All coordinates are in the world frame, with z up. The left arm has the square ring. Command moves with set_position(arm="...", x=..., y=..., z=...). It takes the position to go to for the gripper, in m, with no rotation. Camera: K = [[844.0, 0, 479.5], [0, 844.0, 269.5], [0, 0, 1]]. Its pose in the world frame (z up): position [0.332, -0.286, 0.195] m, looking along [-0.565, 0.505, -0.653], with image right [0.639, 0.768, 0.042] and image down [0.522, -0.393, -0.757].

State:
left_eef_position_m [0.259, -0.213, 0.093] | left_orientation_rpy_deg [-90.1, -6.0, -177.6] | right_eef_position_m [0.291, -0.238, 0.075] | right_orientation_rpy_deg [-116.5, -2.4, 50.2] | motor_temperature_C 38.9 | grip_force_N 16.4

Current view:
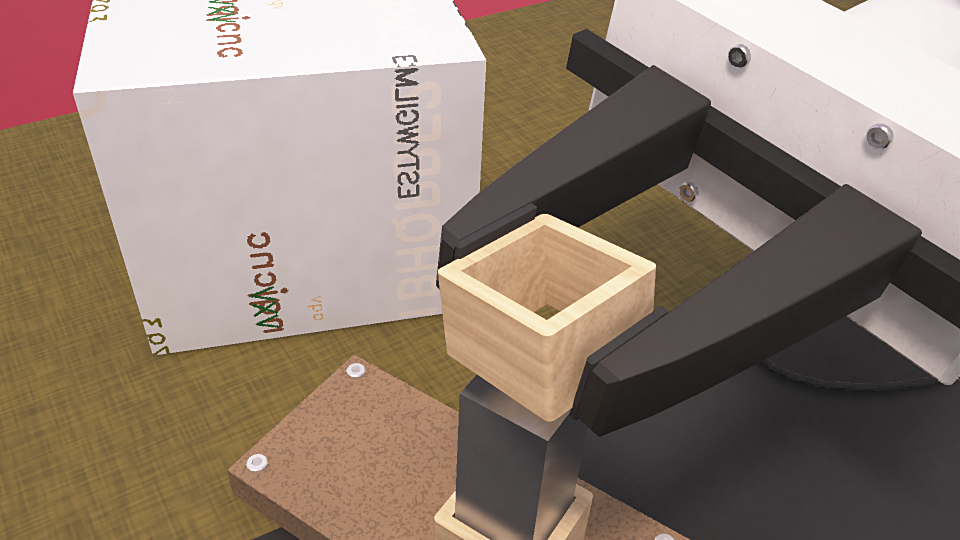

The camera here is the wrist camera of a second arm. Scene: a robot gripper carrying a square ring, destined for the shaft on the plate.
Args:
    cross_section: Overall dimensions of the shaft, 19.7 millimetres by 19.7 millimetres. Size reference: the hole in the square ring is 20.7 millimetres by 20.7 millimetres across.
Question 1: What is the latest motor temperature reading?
38.9 C

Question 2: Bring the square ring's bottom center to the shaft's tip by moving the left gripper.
set_position(arm="left", x=0.255, y=-0.213, z=0.080)

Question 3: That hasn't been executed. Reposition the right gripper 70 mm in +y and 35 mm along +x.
set_position(arm="right", x=0.326, y=-0.168, z=0.075)
